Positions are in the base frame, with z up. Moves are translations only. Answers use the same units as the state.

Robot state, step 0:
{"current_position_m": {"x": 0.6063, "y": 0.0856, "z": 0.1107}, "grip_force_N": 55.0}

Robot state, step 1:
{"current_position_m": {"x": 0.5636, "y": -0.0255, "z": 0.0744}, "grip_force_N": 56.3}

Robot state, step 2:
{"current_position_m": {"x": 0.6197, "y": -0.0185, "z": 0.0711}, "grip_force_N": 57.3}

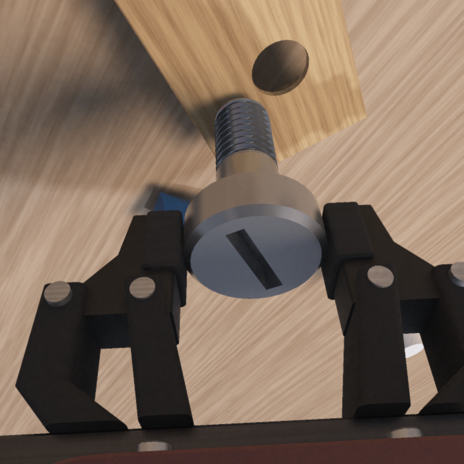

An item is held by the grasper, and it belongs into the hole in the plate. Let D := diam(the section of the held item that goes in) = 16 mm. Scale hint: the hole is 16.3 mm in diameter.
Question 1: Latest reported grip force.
57.3 N
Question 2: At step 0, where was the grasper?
{"x": 0.6063, "y": 0.0856, "z": 0.1107}
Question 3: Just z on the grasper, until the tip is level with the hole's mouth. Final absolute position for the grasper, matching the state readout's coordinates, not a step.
{"x": 0.6197, "y": -0.0185, "z": 0.0678}
